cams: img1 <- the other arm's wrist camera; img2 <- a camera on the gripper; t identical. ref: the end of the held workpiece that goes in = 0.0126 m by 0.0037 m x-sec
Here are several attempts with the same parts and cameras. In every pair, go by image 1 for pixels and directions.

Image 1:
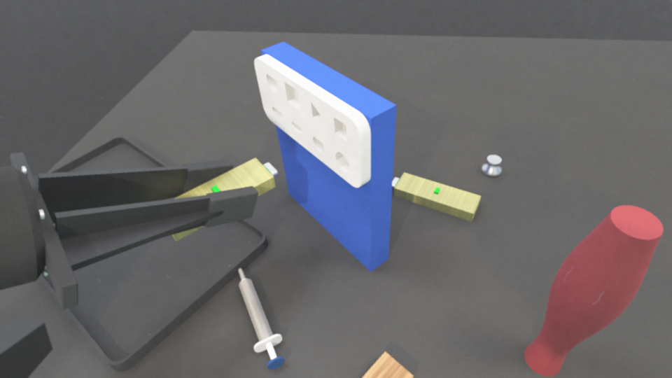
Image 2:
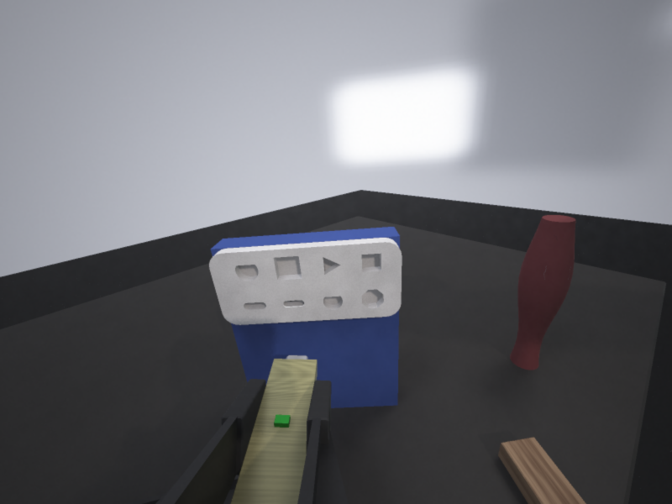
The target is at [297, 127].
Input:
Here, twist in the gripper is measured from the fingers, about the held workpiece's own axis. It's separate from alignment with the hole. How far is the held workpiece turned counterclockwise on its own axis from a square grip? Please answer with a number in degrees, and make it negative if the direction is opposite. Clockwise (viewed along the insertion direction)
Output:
0

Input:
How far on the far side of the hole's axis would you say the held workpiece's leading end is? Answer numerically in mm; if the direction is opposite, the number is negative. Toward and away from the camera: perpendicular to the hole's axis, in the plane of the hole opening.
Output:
+10.1

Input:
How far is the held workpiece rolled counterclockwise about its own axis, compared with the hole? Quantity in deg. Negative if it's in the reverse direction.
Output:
-5

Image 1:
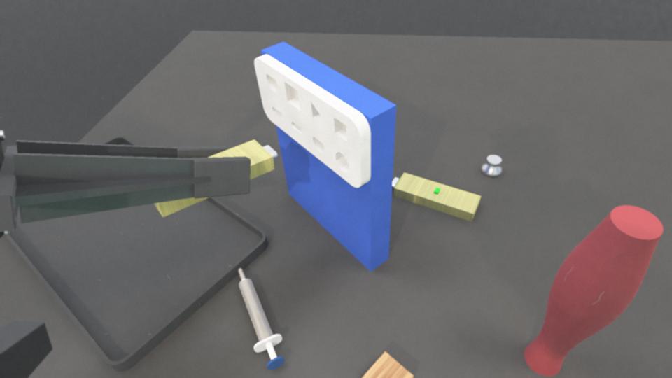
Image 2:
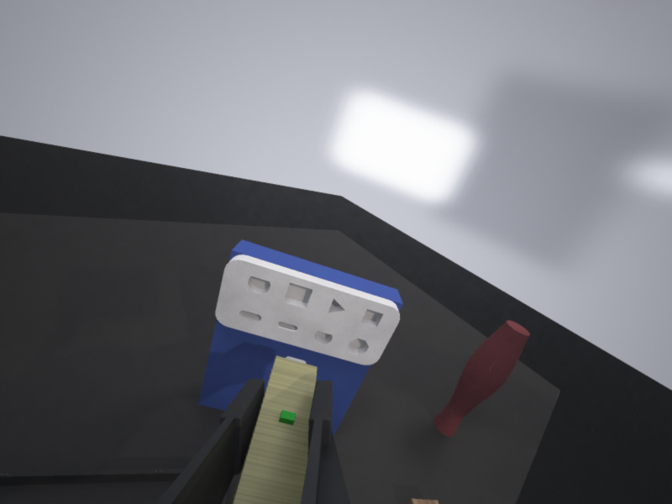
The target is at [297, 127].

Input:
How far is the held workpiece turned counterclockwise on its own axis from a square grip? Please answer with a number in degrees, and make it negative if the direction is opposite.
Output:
-19

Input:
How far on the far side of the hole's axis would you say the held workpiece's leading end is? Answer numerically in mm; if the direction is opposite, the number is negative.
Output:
-7.4

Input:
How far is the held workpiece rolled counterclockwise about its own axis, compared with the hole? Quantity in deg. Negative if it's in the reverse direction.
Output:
0

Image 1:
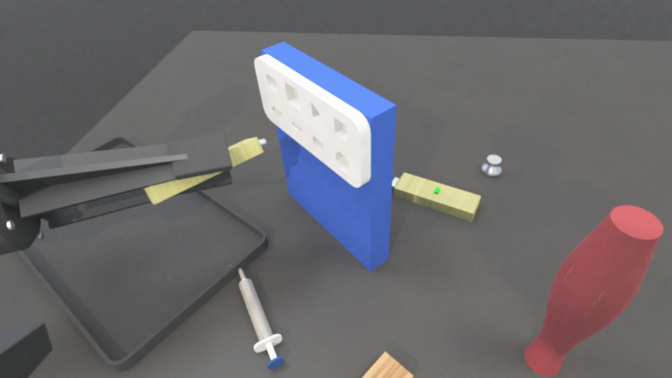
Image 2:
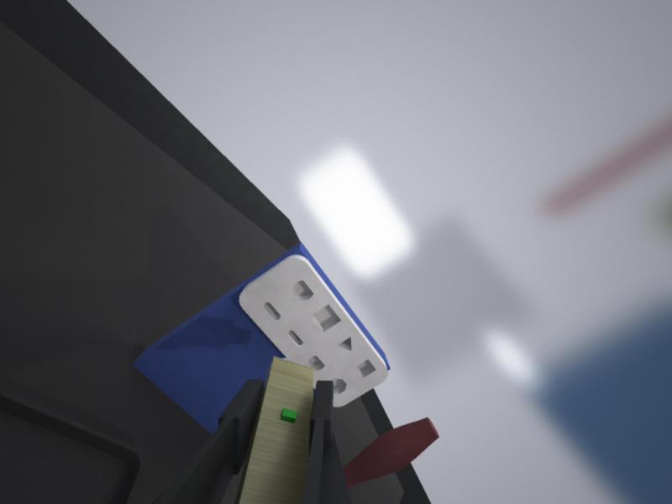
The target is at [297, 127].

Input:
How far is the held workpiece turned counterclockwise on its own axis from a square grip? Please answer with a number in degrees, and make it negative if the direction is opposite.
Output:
-22

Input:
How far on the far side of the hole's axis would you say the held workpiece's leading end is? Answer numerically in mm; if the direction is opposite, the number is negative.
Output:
+0.5

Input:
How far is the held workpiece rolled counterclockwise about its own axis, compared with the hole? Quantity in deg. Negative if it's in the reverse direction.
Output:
+33

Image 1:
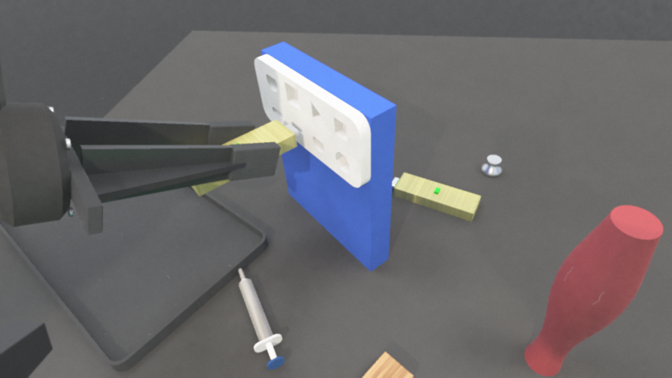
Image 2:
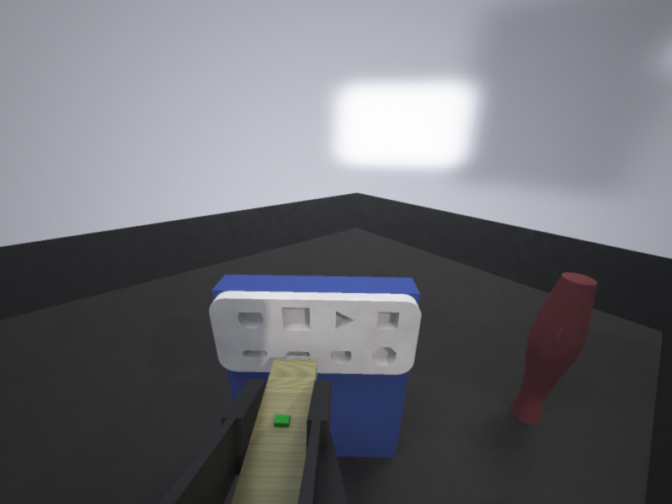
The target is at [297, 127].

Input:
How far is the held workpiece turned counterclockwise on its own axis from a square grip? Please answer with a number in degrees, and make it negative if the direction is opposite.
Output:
0

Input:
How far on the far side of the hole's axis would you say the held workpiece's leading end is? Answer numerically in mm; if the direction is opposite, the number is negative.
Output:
0.0

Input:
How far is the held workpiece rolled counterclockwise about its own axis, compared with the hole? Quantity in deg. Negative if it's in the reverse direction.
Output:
0
